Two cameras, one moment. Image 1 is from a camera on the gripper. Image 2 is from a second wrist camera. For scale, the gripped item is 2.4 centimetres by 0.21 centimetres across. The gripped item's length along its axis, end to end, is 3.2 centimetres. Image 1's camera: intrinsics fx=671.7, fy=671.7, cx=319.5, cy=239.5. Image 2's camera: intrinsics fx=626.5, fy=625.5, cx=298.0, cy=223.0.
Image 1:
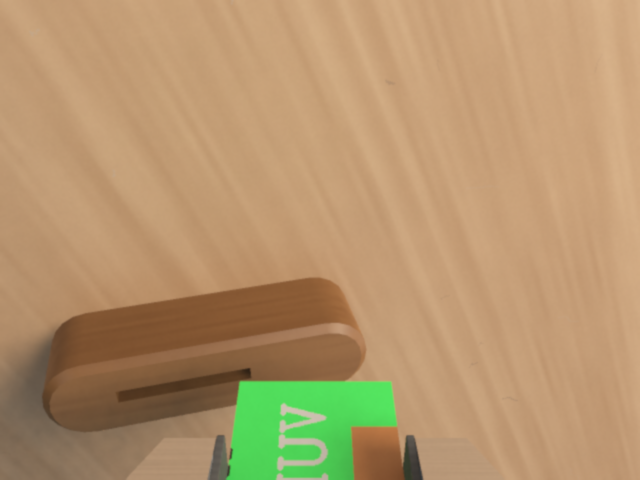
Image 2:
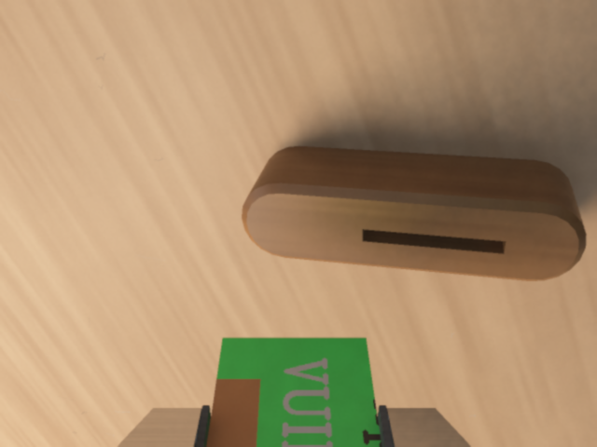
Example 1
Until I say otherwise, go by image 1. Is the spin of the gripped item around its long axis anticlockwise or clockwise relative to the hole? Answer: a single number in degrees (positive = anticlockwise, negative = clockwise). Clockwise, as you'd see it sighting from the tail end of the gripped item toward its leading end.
-2.3
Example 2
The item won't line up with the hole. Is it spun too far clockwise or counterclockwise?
It's spun 2.3° too far clockwise.
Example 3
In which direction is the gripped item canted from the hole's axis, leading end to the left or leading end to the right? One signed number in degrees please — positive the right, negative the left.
12.6
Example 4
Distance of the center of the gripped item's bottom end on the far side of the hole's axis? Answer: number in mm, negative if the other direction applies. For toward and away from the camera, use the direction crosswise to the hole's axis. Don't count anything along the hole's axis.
-10
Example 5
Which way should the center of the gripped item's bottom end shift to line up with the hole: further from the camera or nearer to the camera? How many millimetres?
Further, 10 mm
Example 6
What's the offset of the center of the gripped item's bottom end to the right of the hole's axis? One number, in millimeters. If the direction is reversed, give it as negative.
22
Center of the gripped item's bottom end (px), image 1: (315, 385)
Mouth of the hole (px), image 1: (185, 385)
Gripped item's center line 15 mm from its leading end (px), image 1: (315, 460)
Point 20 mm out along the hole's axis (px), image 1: (191, 469)
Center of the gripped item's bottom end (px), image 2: (294, 341)
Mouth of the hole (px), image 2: (432, 241)
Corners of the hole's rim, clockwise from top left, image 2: (362, 229), (506, 241), (503, 254), (362, 241)
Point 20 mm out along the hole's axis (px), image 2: (427, 314)
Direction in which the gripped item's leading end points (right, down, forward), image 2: [0.00, -0.52, 0.85]
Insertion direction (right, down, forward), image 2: [0.21, -0.52, 0.82]
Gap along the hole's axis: 18 mm
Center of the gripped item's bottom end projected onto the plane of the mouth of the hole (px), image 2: (314, 278)
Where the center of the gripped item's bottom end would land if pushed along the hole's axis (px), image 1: (294, 319)
